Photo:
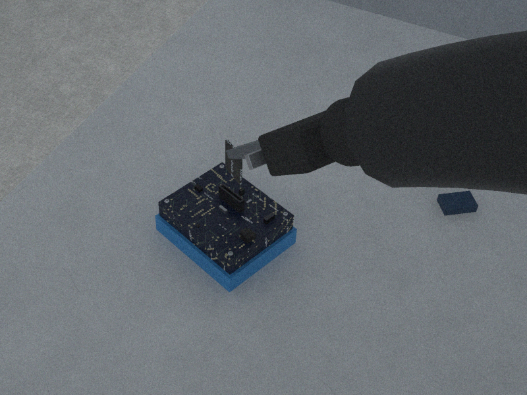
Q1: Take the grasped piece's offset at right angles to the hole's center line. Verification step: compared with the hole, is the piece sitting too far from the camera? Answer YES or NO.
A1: NO
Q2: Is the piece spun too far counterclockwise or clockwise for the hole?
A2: Clockwise
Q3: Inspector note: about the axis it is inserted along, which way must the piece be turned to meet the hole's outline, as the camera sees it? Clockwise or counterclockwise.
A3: counterclockwise
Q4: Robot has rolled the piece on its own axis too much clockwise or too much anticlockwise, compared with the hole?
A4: clockwise
